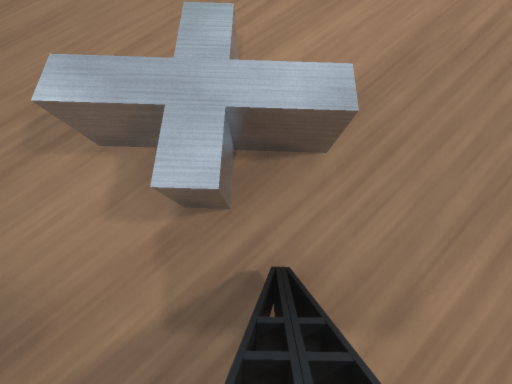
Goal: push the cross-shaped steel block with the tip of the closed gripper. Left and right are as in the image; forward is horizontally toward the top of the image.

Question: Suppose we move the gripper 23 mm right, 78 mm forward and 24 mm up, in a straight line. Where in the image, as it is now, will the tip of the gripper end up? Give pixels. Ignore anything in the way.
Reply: (342, 67)

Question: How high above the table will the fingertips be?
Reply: 31 mm

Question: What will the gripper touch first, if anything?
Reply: The cross-shaped steel block

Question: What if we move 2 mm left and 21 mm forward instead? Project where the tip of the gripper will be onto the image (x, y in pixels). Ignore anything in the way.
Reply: (271, 230)

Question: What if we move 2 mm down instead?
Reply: (278, 284)
